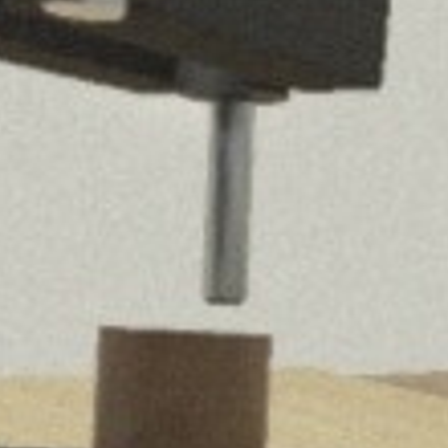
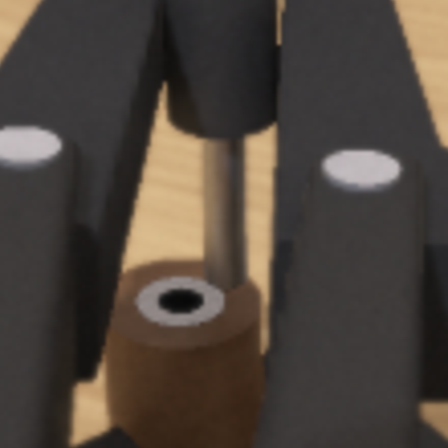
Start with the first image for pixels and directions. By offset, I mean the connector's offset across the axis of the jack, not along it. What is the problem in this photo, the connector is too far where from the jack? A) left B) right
B

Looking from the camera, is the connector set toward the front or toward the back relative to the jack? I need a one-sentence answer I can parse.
It is set toward the front.
